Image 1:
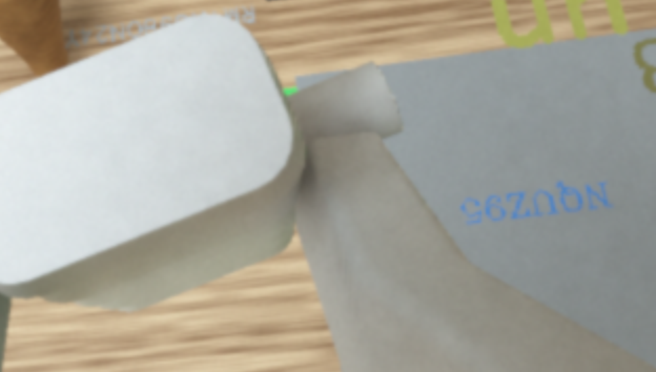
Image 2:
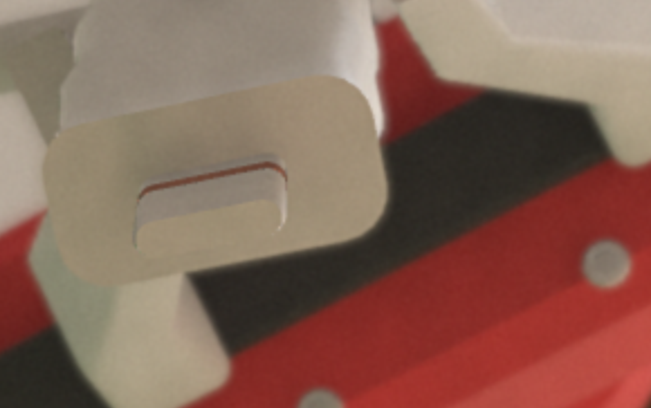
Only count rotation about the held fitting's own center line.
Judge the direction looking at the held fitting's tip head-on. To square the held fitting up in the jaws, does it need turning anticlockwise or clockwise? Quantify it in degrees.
anticlockwise, 17 degrees
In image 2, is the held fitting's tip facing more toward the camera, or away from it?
toward
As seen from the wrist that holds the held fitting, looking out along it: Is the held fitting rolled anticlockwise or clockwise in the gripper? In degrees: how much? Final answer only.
anticlockwise, 17 degrees
